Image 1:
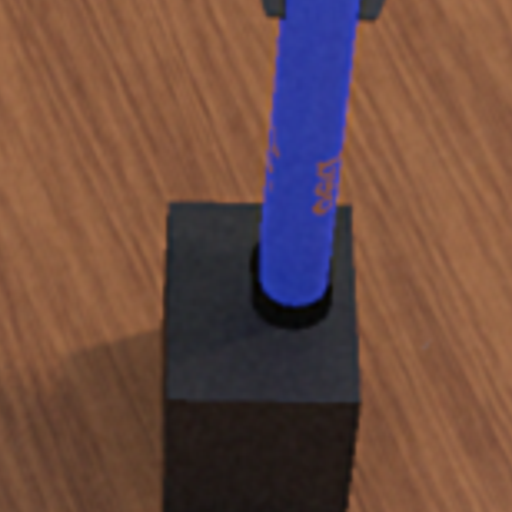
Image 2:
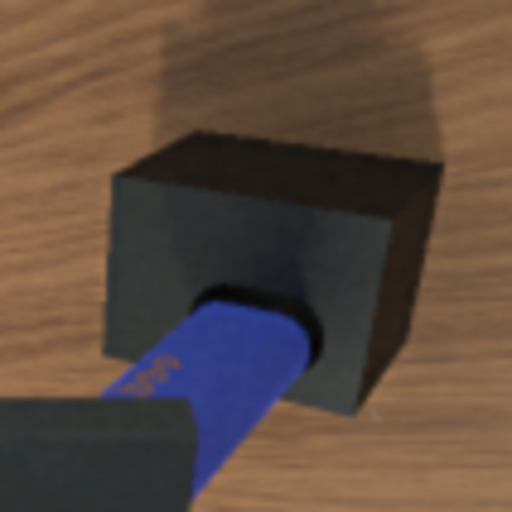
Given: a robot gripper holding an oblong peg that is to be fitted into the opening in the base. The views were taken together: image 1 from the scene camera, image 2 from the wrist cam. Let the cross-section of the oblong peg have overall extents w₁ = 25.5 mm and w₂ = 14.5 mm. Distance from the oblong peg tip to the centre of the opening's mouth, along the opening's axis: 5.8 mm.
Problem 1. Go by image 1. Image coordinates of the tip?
(293, 261)

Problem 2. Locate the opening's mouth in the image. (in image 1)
(290, 280)

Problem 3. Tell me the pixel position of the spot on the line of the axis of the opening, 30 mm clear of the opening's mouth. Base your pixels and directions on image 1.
(299, 189)

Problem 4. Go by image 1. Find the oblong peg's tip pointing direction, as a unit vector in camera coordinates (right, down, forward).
[-0.08, 0.64, 0.77]

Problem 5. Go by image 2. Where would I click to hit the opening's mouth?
(254, 330)

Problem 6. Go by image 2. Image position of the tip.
(247, 341)

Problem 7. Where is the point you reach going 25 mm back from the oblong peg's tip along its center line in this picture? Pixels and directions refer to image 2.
(199, 390)

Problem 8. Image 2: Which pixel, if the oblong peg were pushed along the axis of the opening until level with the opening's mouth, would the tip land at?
(257, 331)

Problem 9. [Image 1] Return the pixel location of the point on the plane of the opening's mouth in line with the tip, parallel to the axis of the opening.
(291, 277)

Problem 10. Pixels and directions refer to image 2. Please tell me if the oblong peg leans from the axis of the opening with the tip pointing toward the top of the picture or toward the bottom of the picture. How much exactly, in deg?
Up, 0.3°
